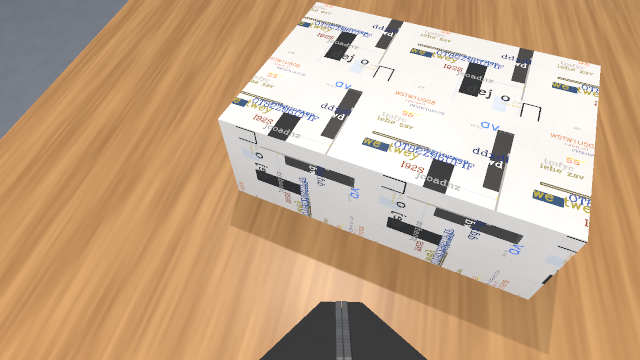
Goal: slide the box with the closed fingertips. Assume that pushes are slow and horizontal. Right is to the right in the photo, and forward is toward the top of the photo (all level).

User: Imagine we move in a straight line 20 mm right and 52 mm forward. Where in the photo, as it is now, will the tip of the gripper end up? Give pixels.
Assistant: [388, 187]

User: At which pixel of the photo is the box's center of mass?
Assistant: [409, 131]

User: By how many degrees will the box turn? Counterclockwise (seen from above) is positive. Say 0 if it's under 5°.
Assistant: 0
